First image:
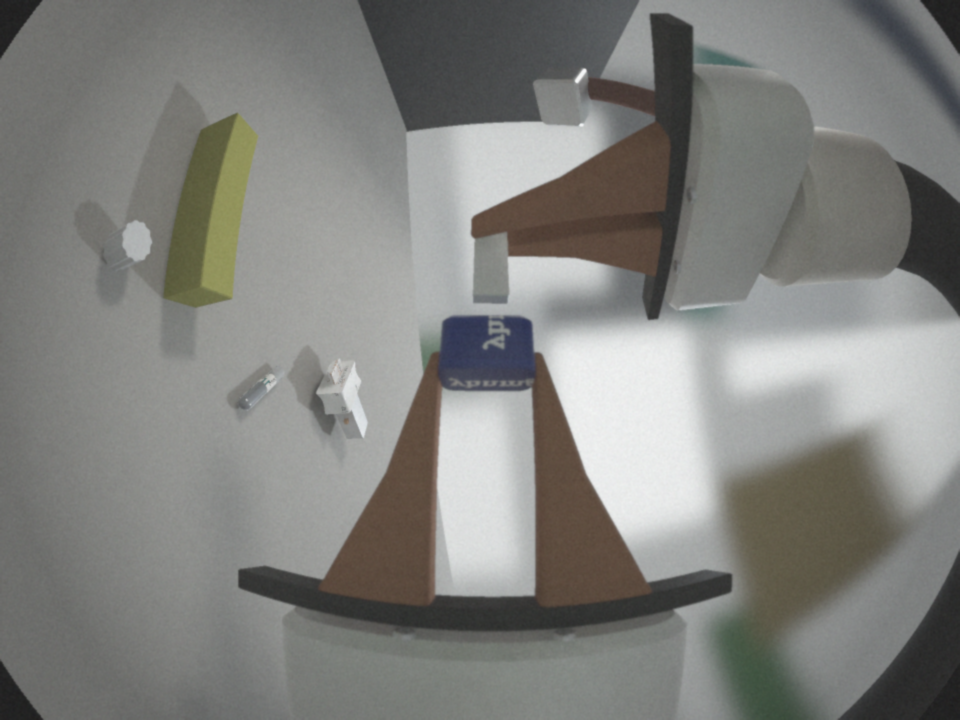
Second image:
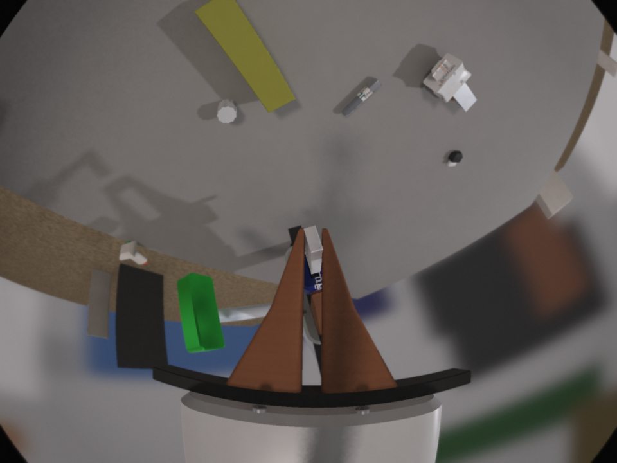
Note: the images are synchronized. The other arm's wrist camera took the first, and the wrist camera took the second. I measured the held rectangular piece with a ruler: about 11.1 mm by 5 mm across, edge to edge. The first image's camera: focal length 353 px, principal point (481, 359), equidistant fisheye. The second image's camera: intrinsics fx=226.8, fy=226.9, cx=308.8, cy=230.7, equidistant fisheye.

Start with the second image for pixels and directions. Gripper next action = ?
It's lined up and straight, so slide it straight in.
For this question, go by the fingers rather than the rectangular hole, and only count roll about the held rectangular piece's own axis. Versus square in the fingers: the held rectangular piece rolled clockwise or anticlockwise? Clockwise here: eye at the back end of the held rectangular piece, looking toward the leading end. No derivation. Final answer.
Anticlockwise
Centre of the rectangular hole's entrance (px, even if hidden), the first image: (490, 328)
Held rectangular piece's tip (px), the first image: (491, 299)
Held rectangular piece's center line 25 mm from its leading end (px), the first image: (490, 241)
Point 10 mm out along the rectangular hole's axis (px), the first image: (490, 300)
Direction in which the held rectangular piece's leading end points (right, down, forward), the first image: [-0.01, 0.91, -0.42]
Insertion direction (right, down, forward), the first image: [-0.01, 0.91, -0.42]
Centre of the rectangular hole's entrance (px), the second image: (312, 268)
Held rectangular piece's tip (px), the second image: (313, 263)
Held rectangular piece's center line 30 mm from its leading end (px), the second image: (313, 242)
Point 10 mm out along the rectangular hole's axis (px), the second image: (312, 263)
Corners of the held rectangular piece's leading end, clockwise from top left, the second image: (305, 255), (314, 253), (320, 271), (311, 274)
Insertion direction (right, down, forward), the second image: [0.01, 0.43, 0.91]
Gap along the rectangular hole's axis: 10 mm
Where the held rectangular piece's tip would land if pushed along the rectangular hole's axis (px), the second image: (312, 268)
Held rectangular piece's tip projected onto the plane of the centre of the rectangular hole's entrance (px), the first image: (491, 328)
